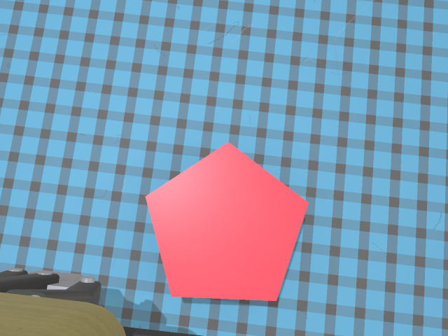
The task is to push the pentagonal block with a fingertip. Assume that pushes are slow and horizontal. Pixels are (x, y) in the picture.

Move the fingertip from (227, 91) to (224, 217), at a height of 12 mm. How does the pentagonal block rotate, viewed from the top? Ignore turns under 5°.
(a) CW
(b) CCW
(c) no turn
c
